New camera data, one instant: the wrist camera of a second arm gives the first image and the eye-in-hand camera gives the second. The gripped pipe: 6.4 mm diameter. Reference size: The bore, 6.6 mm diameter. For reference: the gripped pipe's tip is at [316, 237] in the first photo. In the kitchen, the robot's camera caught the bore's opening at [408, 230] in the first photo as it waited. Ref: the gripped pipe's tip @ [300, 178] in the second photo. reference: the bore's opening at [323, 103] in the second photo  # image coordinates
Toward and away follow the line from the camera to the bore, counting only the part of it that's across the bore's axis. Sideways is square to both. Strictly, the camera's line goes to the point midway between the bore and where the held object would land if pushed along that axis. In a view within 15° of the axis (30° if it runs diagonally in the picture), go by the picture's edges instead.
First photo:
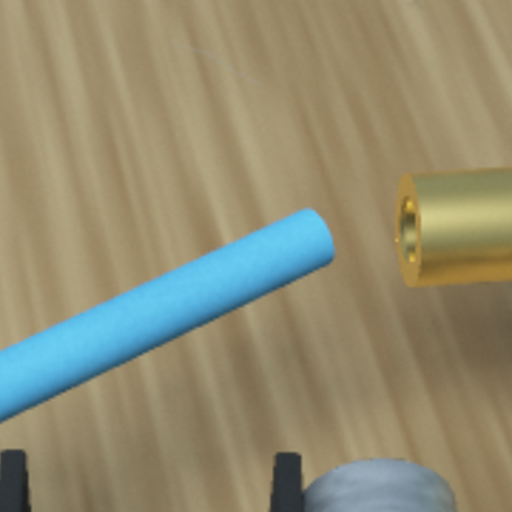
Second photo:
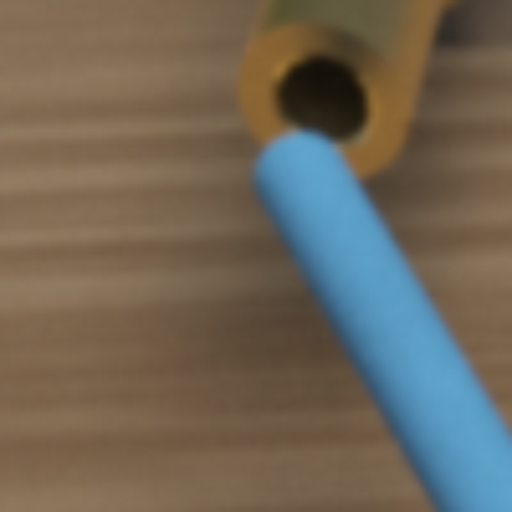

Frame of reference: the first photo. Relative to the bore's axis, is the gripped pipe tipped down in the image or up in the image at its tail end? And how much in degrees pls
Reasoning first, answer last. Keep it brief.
Tip at [316, 237]
30 mm back along its center line: [69, 354]
If it were straight, that would be at [31, 256]
The difference has a component of 97.6 px down in the image
At about 9.88 px/mm, that's 97.6 / 9.88 = 9.9 mm
Its tail end leans asin(9.9 / 30) = 19° that way, so its tip points up in the image
Final answer: 19° down
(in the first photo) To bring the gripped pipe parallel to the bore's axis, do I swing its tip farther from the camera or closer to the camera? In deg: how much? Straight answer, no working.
18° closer
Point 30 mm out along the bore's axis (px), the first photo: [124, 250]
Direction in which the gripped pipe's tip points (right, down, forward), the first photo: [0.85, -0.43, 0.30]
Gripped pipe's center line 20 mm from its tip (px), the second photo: [389, 331]
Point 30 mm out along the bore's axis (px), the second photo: [246, 348]
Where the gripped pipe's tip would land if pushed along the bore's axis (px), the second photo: [323, 103]
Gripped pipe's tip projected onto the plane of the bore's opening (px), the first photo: [408, 230]
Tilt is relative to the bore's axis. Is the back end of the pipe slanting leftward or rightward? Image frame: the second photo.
It slants rightward.
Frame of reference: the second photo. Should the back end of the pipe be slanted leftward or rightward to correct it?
It should be slanted leftward.
